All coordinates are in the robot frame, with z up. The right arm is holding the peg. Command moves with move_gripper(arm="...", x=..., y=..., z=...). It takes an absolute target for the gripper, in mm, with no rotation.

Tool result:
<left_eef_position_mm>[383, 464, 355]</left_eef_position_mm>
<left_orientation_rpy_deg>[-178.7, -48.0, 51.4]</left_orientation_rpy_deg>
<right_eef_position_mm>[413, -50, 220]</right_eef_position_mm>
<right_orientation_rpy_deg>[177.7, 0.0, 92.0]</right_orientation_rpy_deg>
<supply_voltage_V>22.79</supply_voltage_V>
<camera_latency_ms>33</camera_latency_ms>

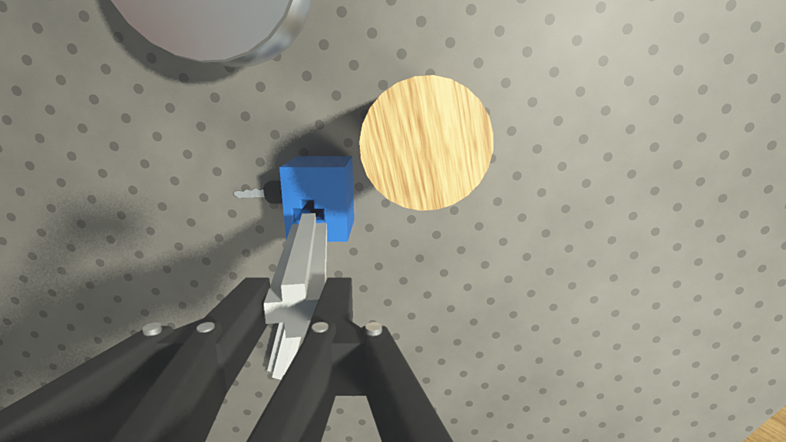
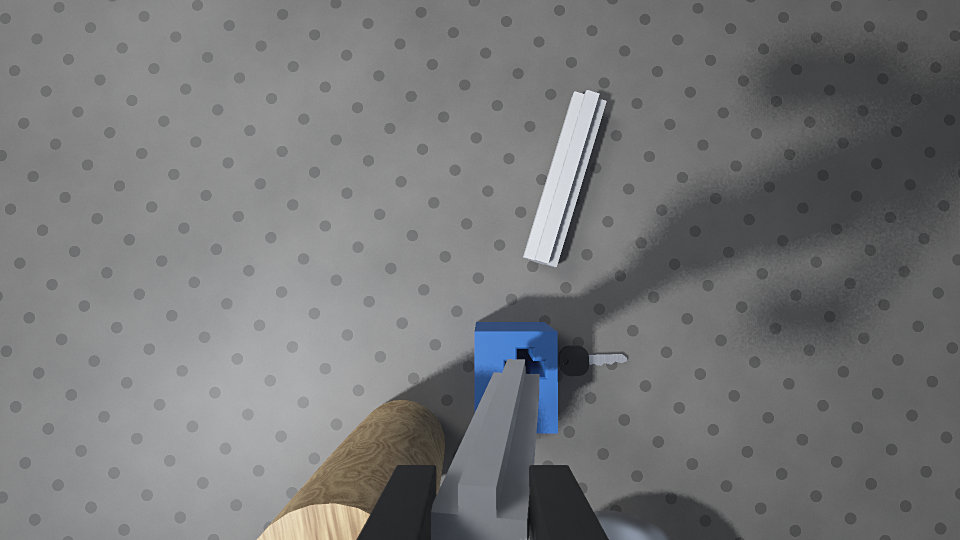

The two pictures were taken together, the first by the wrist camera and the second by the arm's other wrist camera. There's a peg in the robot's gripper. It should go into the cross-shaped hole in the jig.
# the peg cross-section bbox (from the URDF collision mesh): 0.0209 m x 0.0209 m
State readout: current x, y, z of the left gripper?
[383, 464, 355]
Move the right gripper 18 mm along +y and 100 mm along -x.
move_gripper(arm="right", x=313, y=-32, z=220)
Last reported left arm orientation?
[-178.7, -48.0, 51.4]
